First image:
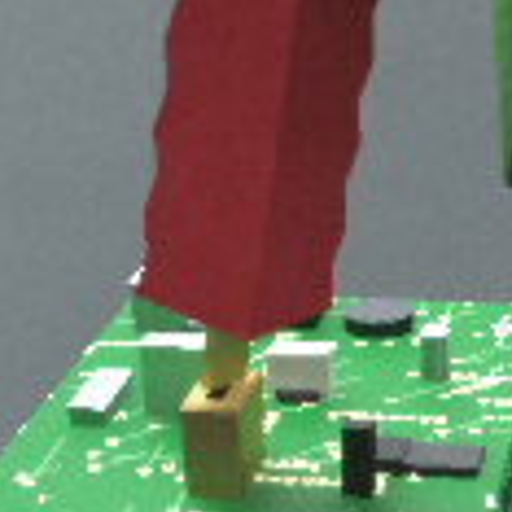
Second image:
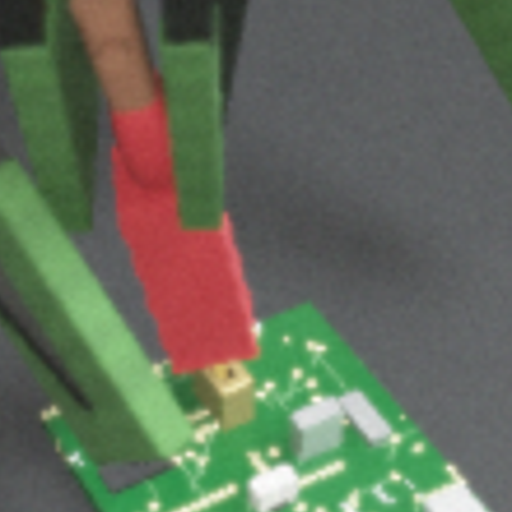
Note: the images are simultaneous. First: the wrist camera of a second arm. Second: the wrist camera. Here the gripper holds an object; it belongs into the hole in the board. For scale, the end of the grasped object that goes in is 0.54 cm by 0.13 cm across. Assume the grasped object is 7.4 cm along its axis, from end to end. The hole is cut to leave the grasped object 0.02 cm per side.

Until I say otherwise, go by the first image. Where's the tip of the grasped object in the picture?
[222, 382]

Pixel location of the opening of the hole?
[221, 386]

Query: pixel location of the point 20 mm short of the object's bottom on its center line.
[252, 172]

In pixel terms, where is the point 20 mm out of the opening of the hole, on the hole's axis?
[208, 173]

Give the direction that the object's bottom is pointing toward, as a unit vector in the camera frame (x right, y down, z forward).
[-0.13, 0.89, 0.43]

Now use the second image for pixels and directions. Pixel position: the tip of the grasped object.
[221, 363]

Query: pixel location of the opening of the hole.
[222, 365]

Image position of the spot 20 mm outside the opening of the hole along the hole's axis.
[218, 269]

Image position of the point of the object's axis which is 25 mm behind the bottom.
[186, 255]

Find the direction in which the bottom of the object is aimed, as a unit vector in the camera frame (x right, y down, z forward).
[0.17, 0.57, 0.80]

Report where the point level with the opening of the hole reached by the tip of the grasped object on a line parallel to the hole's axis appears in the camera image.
[221, 365]

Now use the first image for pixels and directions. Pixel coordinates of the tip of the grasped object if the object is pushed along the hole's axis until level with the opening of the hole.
[222, 387]

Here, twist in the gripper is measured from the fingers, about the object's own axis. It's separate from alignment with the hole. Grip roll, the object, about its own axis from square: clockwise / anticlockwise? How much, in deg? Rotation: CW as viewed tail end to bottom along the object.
Unclear from this view: probably between 10° clockwise and 25° anticlockwise. I'd look again from closer, or from another side.

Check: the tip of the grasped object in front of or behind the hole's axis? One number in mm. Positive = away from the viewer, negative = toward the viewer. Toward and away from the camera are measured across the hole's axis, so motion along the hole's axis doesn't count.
0

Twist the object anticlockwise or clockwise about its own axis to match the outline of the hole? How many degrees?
Unclear from this view: somewhere between 15° anticlockwise and 49° anticlockwise. A closer look or another angle would help.

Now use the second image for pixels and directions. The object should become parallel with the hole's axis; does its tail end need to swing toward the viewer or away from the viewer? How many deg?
5° away
